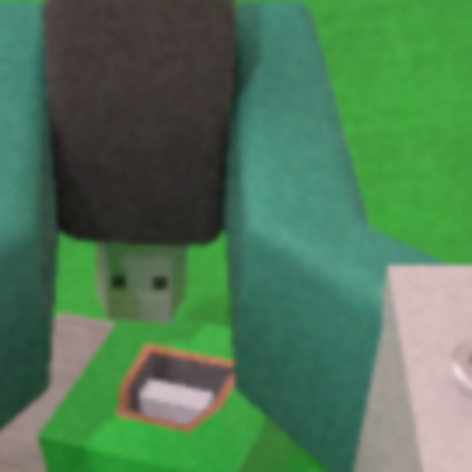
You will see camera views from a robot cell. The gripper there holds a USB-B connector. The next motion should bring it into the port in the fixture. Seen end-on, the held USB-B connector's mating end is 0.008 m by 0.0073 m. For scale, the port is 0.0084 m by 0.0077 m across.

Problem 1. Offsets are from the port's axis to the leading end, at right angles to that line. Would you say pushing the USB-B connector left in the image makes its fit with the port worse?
Yes

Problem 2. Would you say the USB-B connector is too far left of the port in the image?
Yes

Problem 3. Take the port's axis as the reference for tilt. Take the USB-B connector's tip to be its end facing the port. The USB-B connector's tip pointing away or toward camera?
away

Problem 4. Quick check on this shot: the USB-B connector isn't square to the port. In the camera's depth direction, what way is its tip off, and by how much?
Away from the camera, 14.5°

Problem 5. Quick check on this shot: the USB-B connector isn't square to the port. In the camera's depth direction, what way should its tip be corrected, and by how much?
Toward the camera, 14.5°

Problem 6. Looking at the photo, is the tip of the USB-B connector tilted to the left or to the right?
To the left.

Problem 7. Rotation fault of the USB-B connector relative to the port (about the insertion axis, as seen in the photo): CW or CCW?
CCW

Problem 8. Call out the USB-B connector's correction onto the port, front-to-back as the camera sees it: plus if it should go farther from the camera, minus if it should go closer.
-6 mm

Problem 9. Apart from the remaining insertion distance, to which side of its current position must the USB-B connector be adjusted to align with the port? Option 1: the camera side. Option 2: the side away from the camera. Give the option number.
1
